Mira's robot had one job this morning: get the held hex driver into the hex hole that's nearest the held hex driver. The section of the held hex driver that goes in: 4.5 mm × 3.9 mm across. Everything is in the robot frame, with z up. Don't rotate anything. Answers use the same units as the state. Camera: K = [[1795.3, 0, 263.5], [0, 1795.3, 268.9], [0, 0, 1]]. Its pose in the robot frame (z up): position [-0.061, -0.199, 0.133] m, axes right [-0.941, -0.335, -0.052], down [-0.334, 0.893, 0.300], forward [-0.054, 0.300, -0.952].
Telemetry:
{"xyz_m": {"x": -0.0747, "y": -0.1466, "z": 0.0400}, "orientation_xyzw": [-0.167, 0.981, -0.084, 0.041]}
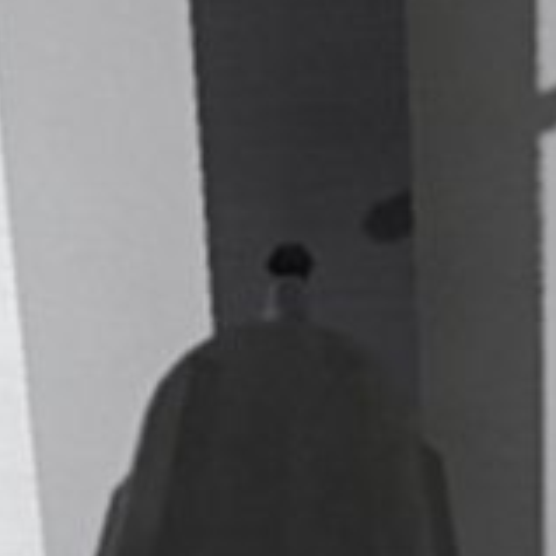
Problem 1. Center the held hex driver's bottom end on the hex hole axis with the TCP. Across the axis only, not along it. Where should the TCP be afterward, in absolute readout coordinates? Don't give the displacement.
{"x": -0.0746, "y": -0.1461, "z": 0.0400}
